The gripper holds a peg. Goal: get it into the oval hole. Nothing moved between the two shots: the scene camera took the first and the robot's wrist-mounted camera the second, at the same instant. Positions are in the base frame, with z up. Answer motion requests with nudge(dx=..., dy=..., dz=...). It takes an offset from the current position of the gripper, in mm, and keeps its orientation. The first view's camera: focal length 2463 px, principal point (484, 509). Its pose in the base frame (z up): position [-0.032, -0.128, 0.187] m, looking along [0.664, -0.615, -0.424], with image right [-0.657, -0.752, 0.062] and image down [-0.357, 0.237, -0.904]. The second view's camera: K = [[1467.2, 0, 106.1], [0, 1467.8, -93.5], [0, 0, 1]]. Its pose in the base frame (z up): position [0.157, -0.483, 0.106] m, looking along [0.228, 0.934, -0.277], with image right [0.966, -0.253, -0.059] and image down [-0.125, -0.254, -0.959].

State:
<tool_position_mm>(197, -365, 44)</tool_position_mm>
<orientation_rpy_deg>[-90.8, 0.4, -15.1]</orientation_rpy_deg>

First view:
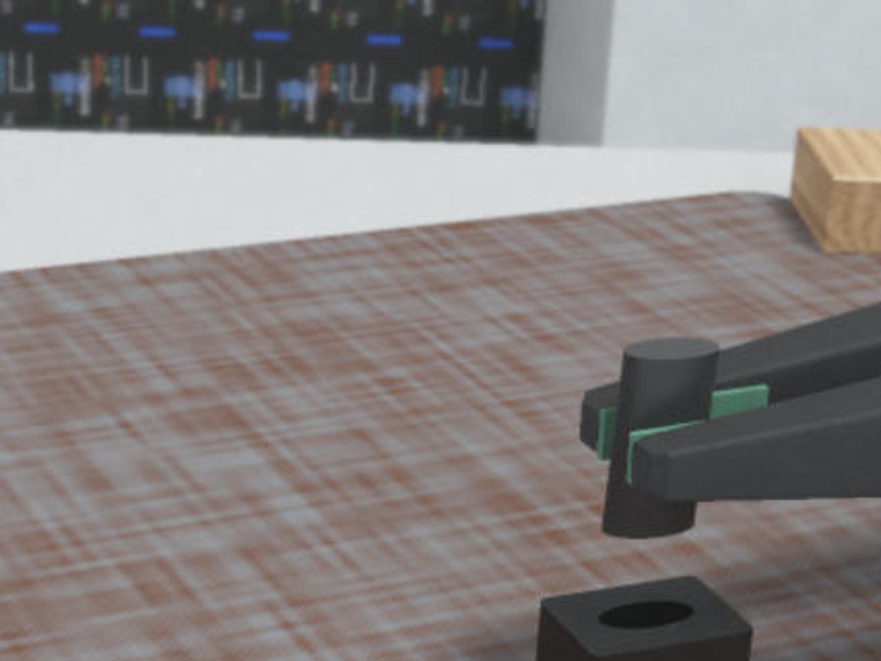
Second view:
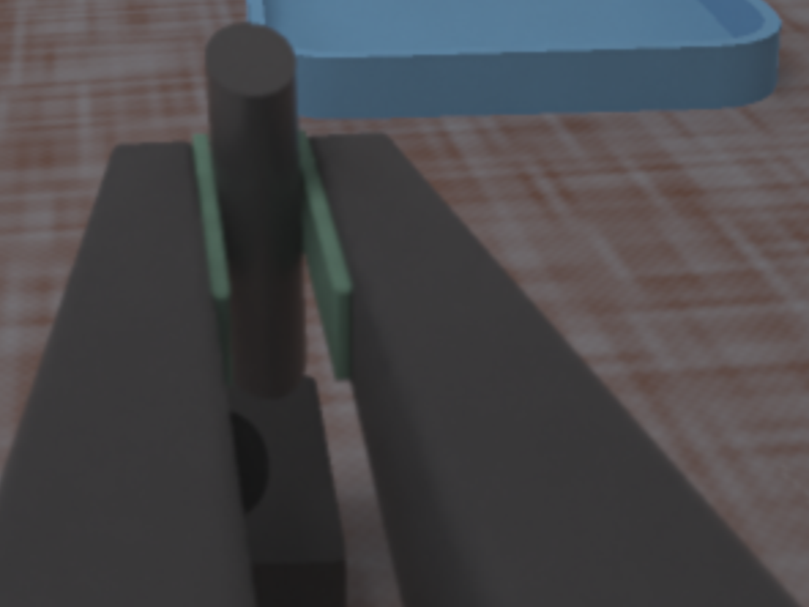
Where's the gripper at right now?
(197, -365, 44)

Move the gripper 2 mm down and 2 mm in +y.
nudge(dx=0, dy=2, dz=-2)
